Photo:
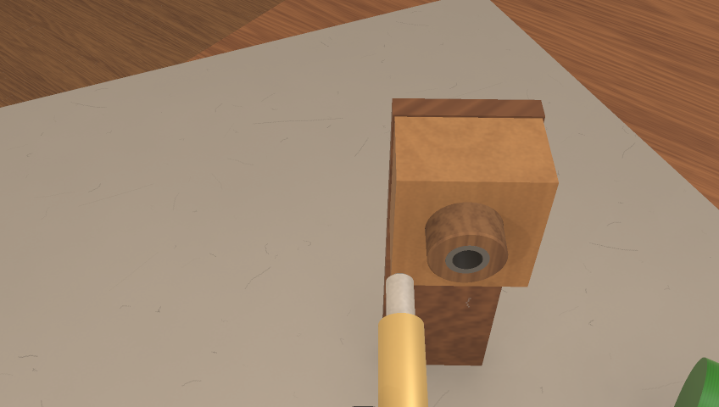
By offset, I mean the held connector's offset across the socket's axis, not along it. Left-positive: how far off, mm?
13 mm
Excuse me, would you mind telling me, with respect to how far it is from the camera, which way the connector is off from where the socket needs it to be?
Too far from the camera
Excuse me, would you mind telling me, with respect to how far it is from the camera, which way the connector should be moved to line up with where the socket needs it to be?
Nearer the camera
